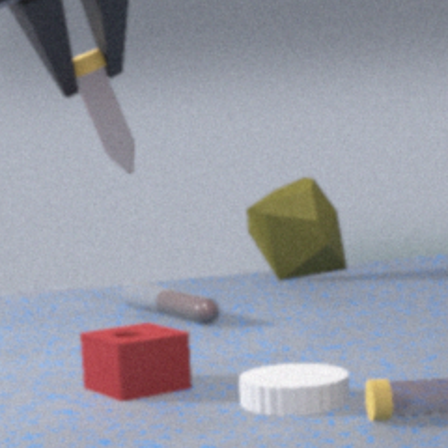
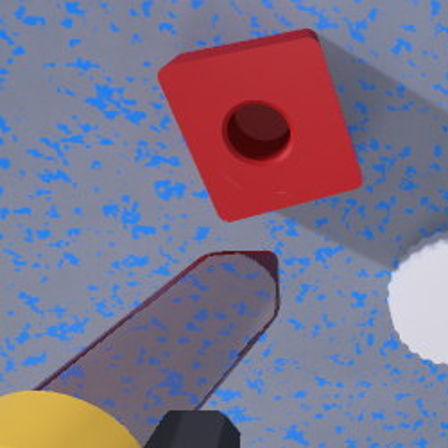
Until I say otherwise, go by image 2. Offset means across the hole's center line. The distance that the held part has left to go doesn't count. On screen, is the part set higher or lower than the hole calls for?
lower
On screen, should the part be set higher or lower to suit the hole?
higher
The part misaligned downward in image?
Yes
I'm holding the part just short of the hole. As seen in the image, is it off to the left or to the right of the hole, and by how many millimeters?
To the right, 3.8 mm
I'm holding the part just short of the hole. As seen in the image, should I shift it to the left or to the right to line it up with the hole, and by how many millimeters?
To the left, 3.8 mm
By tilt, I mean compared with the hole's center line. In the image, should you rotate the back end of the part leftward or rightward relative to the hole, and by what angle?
Rightward, 21°
